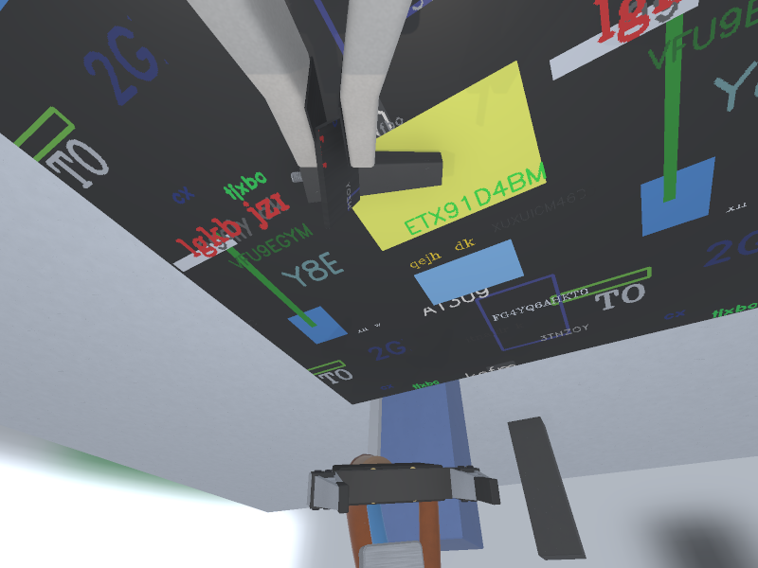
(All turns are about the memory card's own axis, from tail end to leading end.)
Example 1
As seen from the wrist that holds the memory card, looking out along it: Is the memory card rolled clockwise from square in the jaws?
Yes
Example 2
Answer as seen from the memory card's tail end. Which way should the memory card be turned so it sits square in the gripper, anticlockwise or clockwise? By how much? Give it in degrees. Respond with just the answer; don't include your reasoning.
Anticlockwise, 20.5°
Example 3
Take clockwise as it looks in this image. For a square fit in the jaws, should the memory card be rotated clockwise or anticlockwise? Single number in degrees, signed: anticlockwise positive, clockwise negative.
20.5
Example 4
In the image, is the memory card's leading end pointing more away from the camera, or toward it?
Away
